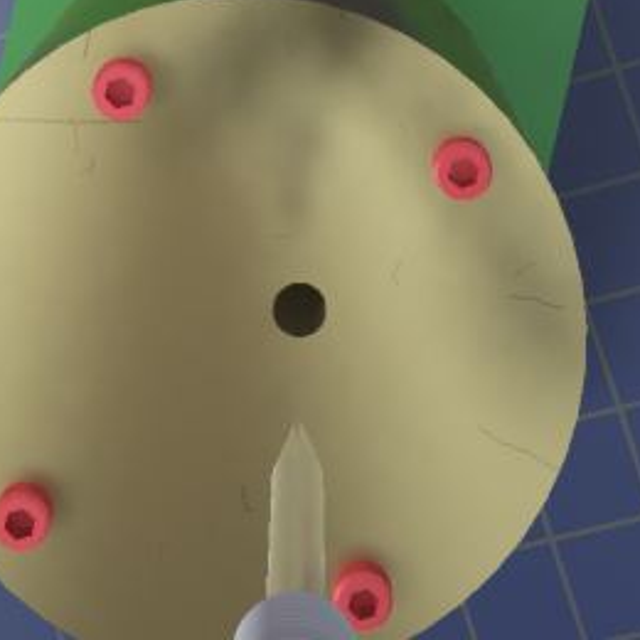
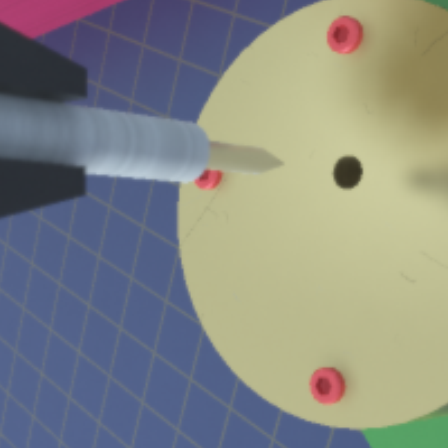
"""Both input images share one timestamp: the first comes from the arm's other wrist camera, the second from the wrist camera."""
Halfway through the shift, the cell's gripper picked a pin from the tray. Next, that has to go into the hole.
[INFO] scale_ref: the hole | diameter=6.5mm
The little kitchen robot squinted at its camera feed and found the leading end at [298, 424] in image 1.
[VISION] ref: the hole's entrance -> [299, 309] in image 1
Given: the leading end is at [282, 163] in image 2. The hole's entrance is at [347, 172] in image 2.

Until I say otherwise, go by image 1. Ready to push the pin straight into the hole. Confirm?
Yes. It's lined up and straight, so push it straight in.
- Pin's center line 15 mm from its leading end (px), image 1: [296, 546]
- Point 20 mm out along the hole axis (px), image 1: [298, 427]
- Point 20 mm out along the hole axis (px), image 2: [283, 164]
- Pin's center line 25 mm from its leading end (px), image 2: [187, 152]
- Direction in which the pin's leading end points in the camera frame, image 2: [0.72, 0.01, 0.69]
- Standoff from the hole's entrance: 20 mm
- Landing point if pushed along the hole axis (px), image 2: [347, 171]
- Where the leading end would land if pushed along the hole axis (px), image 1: [299, 307]
